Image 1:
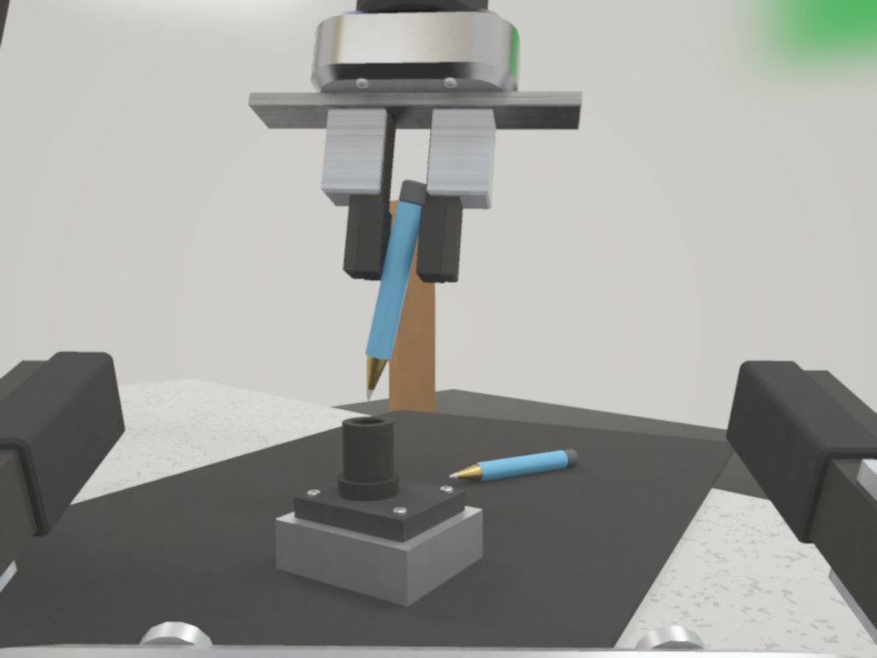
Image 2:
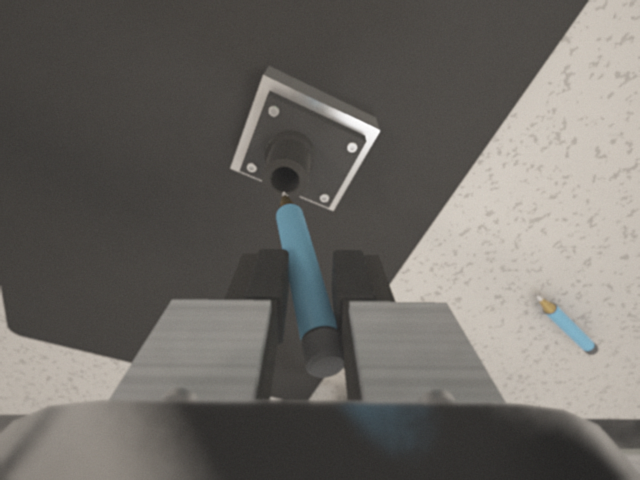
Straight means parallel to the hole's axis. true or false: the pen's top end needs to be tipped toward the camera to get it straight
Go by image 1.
false

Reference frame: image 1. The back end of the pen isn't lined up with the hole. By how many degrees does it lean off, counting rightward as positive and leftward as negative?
+13°

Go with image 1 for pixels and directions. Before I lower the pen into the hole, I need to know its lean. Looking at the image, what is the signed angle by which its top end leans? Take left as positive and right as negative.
-13°

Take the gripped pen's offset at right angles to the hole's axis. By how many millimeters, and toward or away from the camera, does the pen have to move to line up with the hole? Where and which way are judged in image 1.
2 mm away from the camera.

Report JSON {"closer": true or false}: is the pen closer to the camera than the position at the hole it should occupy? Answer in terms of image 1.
{"closer": true}

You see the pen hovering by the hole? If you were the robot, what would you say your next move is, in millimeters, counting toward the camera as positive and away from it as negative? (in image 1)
-2 mm
